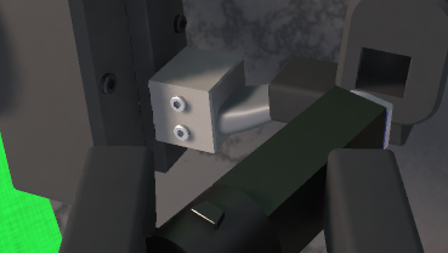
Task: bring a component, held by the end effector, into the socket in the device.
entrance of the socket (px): [382, 73]
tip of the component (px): [377, 110]
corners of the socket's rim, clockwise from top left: [362, 47], [411, 57], [403, 98], [355, 88]
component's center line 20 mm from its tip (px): [312, 169]
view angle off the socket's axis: 32°
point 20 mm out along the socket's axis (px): [369, 134]
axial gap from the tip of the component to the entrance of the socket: 13 mm
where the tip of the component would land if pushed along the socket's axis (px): [385, 73]
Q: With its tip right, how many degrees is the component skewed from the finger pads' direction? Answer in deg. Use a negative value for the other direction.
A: +40
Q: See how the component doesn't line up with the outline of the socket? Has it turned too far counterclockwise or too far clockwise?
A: counterclockwise
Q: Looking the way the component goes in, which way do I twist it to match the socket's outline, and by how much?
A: Clockwise, 3°
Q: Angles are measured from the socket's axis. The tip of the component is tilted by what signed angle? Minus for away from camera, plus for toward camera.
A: +5°
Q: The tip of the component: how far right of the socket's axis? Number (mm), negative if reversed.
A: +1
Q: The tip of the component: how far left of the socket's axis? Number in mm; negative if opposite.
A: -1
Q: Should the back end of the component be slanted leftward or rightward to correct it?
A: It should be slanted rightward.
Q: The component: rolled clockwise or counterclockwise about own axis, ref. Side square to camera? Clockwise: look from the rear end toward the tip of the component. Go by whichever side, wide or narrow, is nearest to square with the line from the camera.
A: counterclockwise
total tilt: 24°
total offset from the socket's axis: 1 mm
